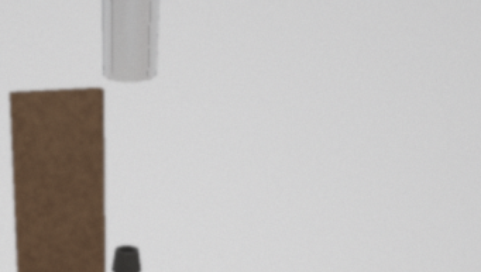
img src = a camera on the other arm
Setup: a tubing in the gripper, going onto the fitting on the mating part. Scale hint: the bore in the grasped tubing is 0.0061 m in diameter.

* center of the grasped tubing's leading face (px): (129, 74)
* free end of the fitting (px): (126, 249)
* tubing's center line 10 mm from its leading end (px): (130, 7)
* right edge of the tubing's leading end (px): (156, 74)
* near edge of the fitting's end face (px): (126, 254)
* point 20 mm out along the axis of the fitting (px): (129, 139)
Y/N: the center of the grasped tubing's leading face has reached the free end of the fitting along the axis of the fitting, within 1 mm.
no
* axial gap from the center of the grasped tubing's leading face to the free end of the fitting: 30.0 mm
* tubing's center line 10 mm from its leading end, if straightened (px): (131, 6)
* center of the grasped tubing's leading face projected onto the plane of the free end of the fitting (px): (126, 246)
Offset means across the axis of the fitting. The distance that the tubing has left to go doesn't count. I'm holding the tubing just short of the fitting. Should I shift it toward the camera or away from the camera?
I should shift it toward the camera.
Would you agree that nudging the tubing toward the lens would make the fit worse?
No
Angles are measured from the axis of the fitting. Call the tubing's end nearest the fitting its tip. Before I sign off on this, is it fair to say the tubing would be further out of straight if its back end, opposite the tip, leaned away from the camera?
No
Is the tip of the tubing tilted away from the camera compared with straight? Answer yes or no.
yes
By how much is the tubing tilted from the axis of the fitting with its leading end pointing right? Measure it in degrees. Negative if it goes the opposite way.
0
